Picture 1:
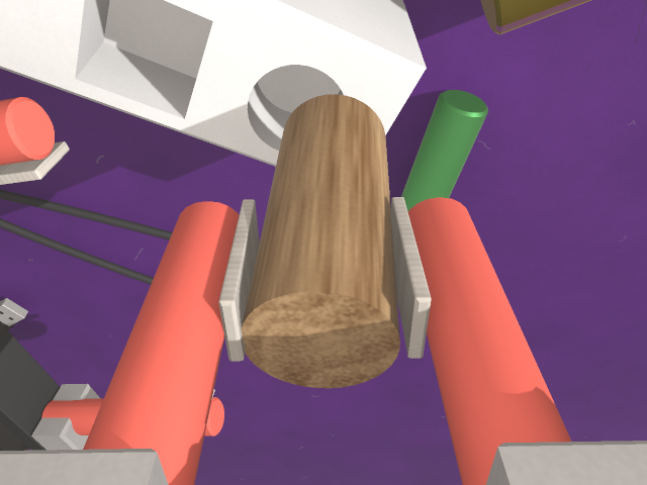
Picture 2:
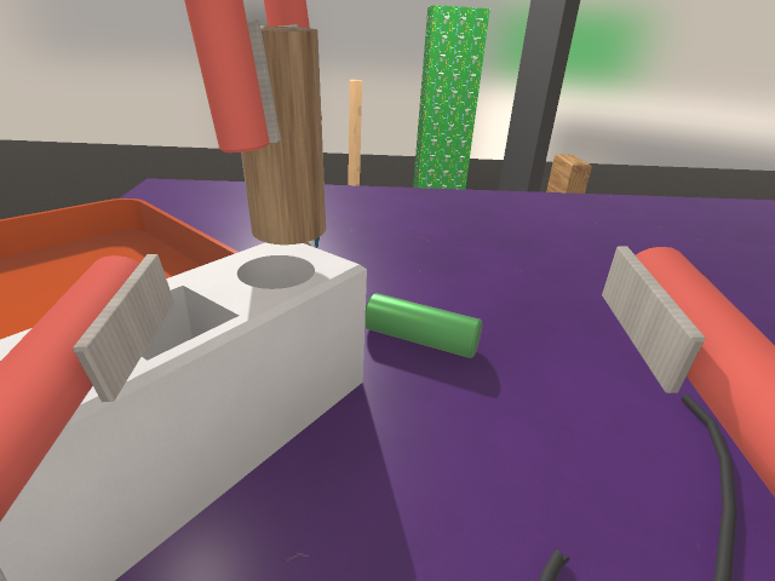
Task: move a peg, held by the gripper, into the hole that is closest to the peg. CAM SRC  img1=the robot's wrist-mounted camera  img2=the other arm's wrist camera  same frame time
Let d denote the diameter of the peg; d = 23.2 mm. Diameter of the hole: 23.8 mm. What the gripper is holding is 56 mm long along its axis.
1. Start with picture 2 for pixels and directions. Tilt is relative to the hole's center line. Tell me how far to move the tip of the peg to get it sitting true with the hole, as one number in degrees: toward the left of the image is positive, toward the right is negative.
2°

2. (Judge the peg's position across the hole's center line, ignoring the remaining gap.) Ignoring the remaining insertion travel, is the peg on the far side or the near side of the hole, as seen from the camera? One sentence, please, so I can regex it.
It is on the far side.

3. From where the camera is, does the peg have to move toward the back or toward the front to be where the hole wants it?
front

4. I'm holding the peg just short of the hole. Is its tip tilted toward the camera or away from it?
Away from the camera.

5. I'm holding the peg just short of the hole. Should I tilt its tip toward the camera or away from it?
Toward the camera.

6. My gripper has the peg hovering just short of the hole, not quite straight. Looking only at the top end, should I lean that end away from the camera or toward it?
Away from the camera.

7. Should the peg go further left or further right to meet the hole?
left
